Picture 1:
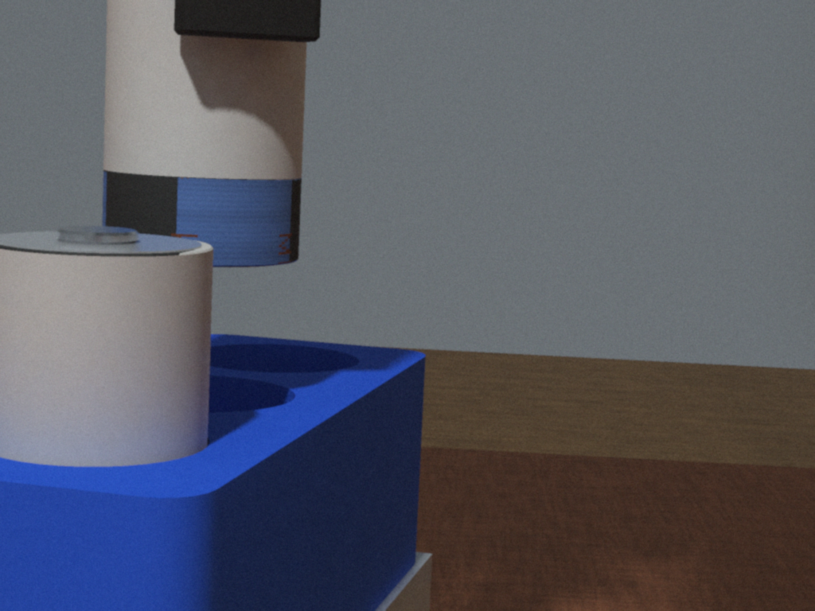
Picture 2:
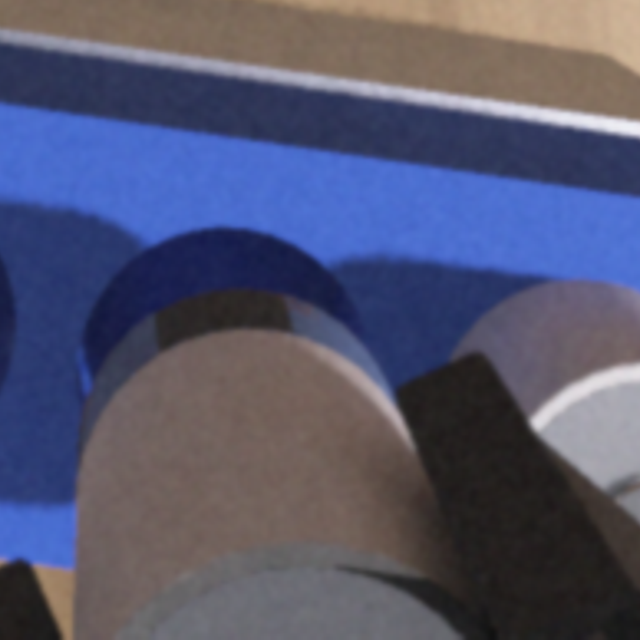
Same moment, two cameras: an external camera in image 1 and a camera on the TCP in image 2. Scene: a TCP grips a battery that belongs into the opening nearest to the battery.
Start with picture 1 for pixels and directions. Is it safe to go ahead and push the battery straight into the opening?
Yes. It's lined up and straight, so slide it straight in.
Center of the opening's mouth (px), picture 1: [196, 392]
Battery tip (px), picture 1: [200, 257]
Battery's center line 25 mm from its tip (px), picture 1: [206, 68]
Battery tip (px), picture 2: [239, 451]
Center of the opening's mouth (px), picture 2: [224, 376]
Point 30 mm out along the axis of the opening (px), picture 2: [251, 508]
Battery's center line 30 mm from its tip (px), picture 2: [272, 620]
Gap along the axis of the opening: 18.3 mm
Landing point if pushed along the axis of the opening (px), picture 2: [224, 376]
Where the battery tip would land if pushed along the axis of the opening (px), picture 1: [196, 392]
